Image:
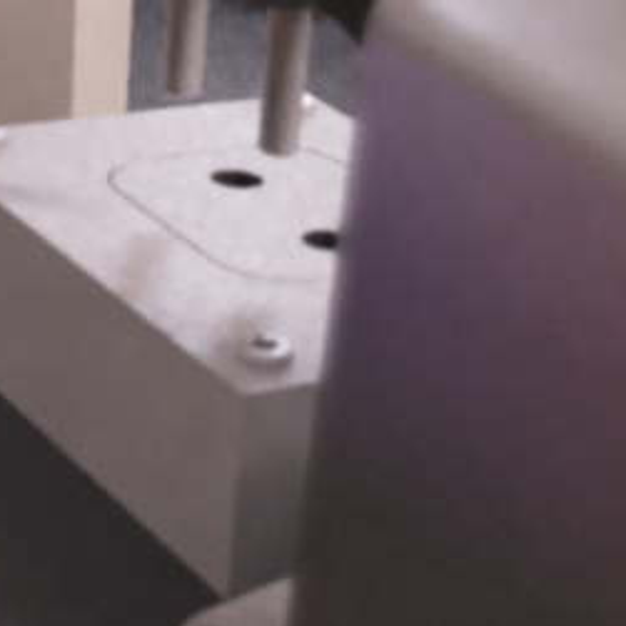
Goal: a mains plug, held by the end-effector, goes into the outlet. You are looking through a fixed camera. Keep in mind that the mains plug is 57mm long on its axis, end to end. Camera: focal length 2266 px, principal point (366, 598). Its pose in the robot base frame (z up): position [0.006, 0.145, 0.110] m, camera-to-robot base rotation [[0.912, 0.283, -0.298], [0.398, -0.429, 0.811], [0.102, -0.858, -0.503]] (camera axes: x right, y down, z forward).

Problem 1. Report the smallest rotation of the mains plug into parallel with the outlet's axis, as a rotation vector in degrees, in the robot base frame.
[1, 0, 0]
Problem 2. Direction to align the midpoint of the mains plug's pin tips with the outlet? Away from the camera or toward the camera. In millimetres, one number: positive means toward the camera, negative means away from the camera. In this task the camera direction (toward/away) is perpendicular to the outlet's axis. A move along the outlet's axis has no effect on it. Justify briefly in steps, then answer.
Tip at (228, 122), outlet at (281, 209)
Gap along the axis ≈ 10.1 mm
Pushed straight in, it lands at (221, 213)
Its miss has a component of 10.2 px toward the camera
Scale that way ≈ 3.35 px/mm
Offset = 10.2 / 3.35 = 3.0 mm
Final answer: -3.0
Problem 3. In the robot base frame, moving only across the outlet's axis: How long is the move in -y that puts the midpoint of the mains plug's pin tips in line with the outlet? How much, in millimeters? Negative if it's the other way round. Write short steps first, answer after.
Move right ≈ 6.5 mm, along [0.91, 0.41, 0.00]
Move away from the camera ≈ 3.1 mm, along [-0.41, 0.91, 0.00]
y: 6.5 × 0.41 + 3.1 × 0.91 = 5.5 mm
Final answer: -5.5
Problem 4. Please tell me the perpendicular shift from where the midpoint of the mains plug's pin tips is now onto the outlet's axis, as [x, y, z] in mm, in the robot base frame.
[4.6, 5.4, 0.0]
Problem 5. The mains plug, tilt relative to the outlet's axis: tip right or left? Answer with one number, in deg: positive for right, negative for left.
0
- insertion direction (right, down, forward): [-0.10, 0.86, 0.50]
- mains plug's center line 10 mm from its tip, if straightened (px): (234, 28)
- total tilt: 1°
